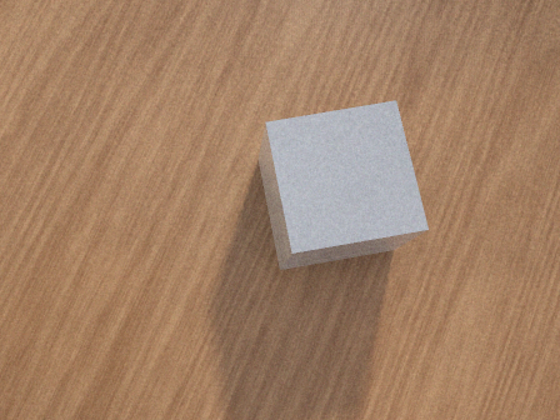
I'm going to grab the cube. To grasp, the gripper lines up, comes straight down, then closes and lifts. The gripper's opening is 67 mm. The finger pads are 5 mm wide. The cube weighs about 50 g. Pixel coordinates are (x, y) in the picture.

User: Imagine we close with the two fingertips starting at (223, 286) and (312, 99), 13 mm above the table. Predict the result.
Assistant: It slips out as the fingers close.
